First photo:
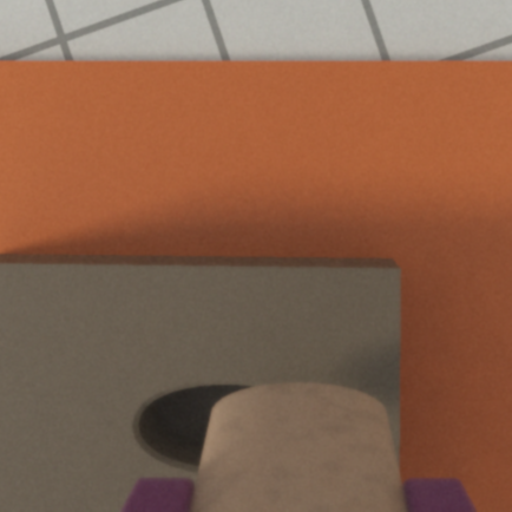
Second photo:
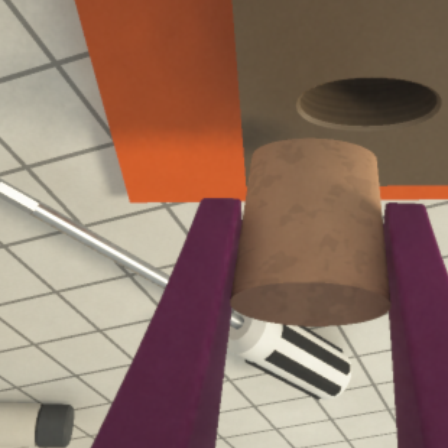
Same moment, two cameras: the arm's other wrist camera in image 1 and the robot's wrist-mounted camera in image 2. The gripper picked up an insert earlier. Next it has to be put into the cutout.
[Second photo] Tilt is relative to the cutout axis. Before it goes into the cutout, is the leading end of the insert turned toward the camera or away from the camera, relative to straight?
away
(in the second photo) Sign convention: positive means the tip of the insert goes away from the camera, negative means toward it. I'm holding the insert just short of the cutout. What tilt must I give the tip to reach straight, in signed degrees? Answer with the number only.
-13
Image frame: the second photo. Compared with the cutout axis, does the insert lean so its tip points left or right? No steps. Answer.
right
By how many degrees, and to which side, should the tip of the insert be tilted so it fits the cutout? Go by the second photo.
2° to the left
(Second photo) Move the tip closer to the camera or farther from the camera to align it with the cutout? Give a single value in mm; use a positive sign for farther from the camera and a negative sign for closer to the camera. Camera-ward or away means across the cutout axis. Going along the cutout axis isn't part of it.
-3
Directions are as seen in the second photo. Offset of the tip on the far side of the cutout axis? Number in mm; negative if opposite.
3
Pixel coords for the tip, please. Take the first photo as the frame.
(299, 414)
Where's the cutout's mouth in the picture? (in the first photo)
(228, 428)
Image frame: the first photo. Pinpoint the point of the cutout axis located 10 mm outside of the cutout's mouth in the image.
(217, 448)
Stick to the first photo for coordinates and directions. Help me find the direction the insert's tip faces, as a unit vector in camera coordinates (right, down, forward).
[0.00, -0.20, 0.98]
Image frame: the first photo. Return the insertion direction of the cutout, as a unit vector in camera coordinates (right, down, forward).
[0.05, 0.01, 1.00]
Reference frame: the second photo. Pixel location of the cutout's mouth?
(369, 105)
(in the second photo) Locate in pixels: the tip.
(314, 158)
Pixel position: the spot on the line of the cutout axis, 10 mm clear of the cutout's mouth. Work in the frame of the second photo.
(374, 146)
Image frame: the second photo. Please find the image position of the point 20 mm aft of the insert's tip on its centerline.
(312, 235)
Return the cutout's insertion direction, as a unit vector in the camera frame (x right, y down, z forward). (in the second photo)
[-0.05, -0.77, 0.64]
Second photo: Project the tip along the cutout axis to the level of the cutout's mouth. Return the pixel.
(312, 122)
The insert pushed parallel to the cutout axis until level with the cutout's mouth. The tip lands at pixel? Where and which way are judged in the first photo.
(302, 398)
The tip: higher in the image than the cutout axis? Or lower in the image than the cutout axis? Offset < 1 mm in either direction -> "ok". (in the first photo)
higher
